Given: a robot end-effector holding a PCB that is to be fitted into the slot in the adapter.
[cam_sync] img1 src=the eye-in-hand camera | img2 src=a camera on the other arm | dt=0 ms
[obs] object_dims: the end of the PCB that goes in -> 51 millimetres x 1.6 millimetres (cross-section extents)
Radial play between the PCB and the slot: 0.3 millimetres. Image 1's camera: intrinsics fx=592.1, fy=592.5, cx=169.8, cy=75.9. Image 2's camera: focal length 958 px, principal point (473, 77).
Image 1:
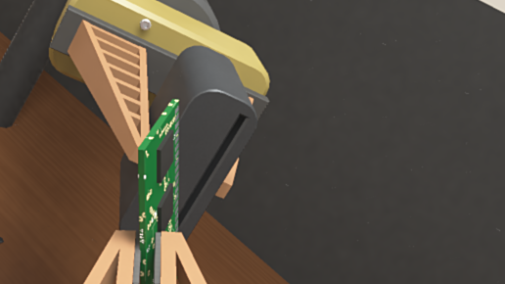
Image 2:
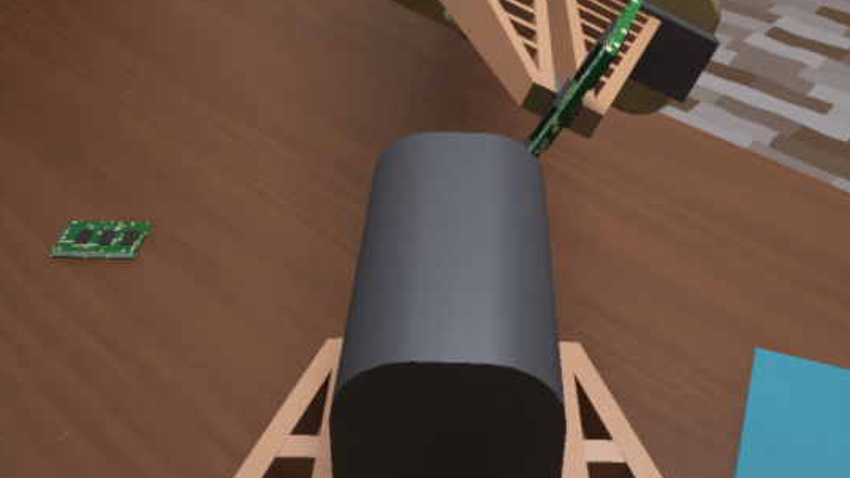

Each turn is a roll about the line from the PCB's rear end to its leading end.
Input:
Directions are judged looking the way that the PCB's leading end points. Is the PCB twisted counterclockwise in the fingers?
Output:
Yes
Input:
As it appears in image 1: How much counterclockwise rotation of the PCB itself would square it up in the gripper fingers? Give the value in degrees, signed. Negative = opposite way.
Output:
-3
